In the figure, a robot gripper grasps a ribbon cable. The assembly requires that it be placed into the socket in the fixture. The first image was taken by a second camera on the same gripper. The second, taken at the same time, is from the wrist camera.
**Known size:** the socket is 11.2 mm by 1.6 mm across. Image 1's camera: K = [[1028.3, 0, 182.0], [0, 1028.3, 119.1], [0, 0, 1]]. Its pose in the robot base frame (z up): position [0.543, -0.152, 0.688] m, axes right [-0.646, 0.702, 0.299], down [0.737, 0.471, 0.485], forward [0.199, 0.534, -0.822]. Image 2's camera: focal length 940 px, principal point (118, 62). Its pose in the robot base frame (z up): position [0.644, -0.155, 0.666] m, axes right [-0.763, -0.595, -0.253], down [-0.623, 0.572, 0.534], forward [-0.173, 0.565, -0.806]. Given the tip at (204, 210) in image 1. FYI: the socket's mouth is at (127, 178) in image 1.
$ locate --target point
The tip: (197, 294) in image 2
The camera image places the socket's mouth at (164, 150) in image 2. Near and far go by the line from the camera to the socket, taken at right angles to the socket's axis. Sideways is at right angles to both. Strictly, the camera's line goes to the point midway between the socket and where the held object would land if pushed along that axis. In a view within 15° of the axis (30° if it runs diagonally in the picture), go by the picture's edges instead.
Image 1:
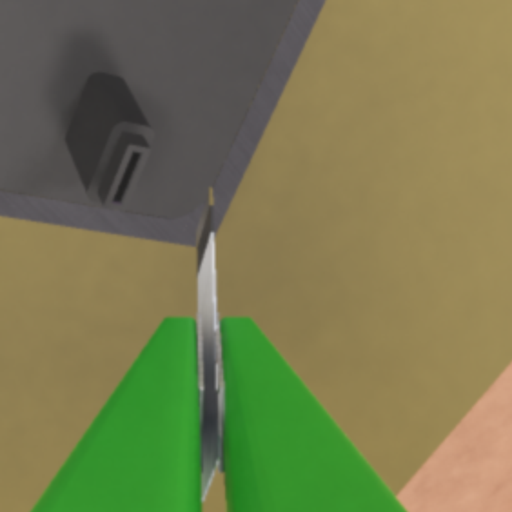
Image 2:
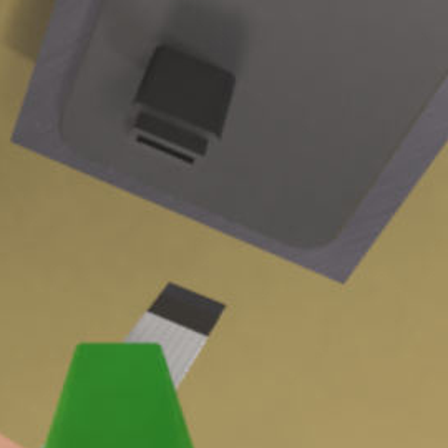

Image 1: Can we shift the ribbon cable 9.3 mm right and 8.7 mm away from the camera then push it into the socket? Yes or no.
No. That move goes the wrong way. Tilt the ribbon cable's rear end 19° right, pivoting on its tip. Turn it 12° clockwise, as seen from its rear end. Move the ribbon cable 9.3 mm left and 8.7 mm away from the camera. Then guide it straight in.

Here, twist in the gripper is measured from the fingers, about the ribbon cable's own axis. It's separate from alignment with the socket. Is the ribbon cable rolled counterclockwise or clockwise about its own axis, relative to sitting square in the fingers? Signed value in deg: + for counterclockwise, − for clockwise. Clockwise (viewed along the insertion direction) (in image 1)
-12
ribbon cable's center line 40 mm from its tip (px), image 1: (209, 422)
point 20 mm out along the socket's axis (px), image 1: (156, 240)
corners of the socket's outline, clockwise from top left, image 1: (133, 152), (141, 154), (120, 203), (113, 202)
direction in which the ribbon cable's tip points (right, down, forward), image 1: [0.00, -0.62, 0.78]
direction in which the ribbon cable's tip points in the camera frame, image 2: [0.40, -0.25, 0.88]
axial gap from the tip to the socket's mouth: 29.3 mm
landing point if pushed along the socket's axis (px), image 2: (226, 179)
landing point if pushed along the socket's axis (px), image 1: (153, 121)
